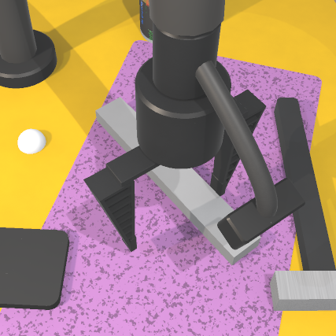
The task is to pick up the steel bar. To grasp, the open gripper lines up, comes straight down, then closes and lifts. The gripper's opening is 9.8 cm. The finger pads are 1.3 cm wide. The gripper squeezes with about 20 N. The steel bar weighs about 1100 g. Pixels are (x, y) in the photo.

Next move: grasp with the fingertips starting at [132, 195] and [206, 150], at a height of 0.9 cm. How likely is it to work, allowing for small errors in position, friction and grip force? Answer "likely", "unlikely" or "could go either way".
likely
